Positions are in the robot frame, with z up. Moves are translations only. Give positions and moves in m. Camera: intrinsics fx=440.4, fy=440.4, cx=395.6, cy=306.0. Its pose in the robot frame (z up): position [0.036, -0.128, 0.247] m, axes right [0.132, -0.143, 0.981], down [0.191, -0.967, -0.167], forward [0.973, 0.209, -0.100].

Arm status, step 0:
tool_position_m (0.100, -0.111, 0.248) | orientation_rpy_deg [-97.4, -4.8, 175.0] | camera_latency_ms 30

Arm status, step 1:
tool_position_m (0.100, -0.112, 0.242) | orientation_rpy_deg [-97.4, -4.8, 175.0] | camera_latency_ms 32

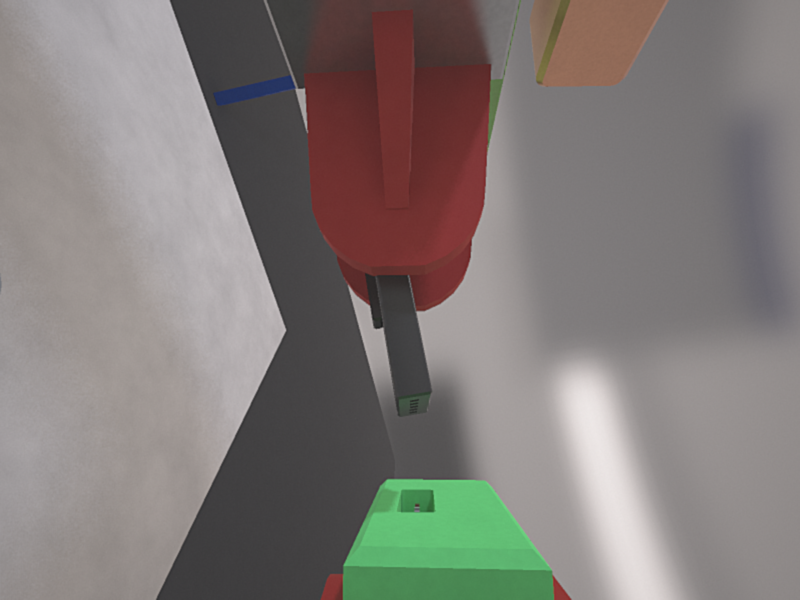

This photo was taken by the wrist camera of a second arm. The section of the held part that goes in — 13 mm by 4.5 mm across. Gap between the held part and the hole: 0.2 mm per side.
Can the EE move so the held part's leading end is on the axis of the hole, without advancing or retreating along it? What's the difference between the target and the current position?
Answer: (0.006, 0.000, 0.000)
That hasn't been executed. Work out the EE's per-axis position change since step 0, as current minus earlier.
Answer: (0.000, -0.001, -0.006)
